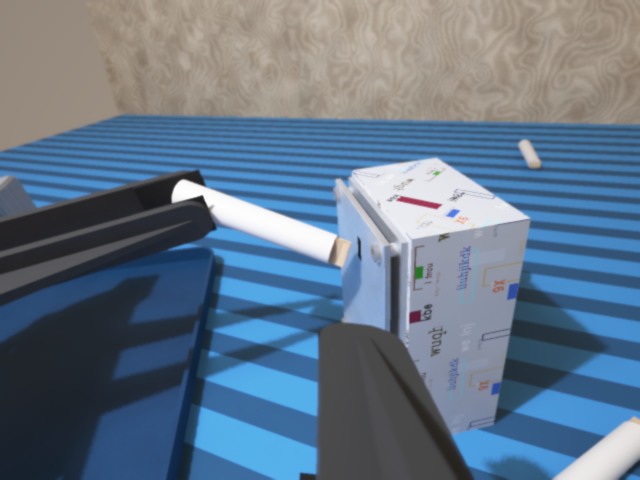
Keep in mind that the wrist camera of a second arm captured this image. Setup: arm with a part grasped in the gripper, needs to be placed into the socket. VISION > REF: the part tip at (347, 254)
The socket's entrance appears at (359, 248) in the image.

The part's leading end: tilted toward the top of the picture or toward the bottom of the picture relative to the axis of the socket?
Down
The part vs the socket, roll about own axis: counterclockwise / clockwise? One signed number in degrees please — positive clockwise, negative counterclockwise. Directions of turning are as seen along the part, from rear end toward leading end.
-8
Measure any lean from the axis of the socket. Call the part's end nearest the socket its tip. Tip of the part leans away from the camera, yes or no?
No
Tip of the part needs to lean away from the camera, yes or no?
Yes
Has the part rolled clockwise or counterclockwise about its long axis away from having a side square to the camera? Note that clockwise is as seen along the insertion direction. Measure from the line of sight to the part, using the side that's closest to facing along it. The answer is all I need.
Clockwise
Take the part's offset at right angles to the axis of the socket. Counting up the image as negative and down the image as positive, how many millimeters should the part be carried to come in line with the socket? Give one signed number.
-1.7 mm
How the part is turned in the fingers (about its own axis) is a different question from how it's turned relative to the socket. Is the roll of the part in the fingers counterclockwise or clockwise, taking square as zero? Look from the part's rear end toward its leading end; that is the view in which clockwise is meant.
Counterclockwise
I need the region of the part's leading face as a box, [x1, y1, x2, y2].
[342, 242, 351, 266]
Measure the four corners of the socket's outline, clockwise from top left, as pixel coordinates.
(357, 235), (360, 240), (361, 261), (358, 256)
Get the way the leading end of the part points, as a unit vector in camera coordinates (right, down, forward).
[0.93, 0.34, -0.17]
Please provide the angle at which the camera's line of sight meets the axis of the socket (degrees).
77 deg
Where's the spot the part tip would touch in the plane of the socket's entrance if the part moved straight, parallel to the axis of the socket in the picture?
(361, 252)
